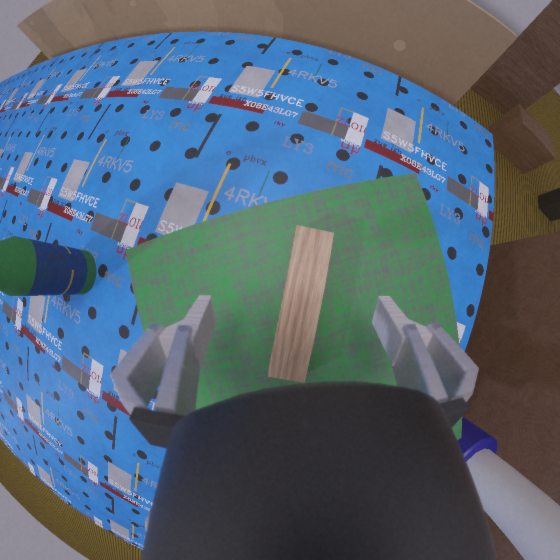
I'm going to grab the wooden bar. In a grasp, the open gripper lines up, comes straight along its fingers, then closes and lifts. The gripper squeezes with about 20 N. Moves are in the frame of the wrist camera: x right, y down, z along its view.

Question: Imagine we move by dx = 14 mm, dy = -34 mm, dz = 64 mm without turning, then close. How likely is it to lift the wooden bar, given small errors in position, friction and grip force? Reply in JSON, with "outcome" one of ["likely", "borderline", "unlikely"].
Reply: {"outcome": "likely"}

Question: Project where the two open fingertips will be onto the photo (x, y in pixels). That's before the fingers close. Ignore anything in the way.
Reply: (251, 258) and (361, 260)
